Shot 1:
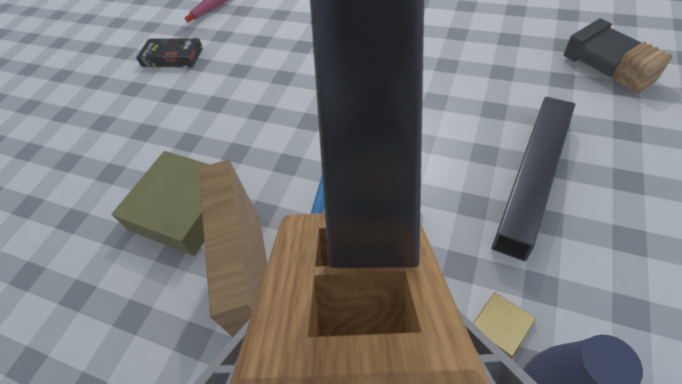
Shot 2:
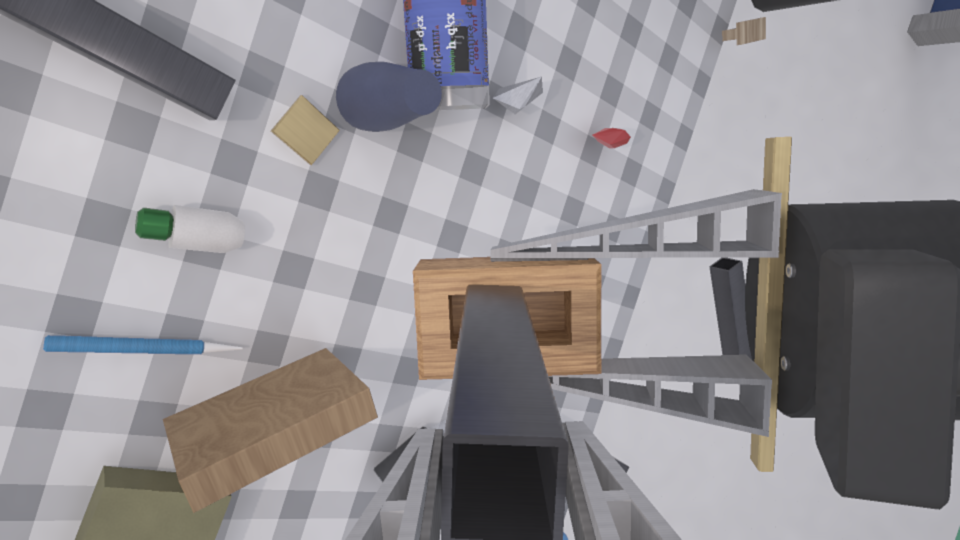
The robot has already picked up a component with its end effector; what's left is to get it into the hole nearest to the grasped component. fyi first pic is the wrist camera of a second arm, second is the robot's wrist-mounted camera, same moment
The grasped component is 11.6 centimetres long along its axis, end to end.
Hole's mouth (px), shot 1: [357, 243]
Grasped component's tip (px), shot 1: [373, 245]
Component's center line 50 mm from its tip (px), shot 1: [367, 19]
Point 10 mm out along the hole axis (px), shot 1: [355, 207]
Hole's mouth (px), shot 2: [477, 321]
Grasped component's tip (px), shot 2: [493, 312]
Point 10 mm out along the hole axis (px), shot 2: [476, 329]
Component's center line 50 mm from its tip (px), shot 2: [496, 358]
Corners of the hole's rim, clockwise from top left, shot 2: [448, 294], [504, 292], [506, 347], [450, 349]
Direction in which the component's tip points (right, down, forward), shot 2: [0.01, -0.18, 0.98]
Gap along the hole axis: 2.5 mm
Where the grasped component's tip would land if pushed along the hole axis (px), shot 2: [493, 310]
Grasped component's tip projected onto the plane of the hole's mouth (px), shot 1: [373, 254]
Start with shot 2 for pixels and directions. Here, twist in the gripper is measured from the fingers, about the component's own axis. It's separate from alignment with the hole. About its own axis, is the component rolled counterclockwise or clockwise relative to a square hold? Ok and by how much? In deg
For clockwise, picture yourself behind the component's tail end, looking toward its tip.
Clockwise, 5 degrees
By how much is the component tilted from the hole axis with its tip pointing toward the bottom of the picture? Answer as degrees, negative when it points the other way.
0
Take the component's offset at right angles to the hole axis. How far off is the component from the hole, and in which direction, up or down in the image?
4.0 mm up
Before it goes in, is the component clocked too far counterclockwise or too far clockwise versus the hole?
clockwise
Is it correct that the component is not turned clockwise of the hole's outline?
No
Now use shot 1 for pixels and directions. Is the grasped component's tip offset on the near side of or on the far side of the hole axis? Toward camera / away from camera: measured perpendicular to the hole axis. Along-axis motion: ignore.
Near side
